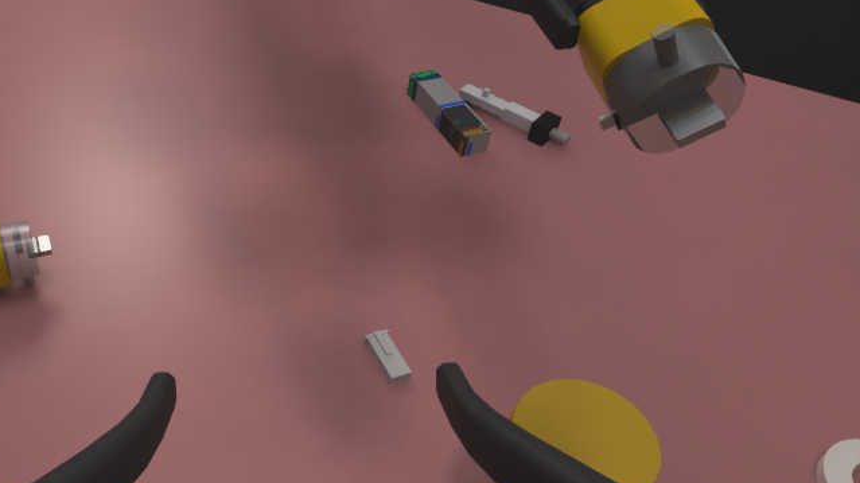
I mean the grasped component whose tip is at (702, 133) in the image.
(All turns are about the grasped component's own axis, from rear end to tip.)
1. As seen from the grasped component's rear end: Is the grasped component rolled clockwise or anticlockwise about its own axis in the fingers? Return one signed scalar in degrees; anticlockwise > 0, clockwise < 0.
-31.4

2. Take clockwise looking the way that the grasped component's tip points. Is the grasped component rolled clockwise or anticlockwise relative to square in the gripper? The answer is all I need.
clockwise

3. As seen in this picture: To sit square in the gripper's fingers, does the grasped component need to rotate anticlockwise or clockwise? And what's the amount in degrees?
31.4° clockwise
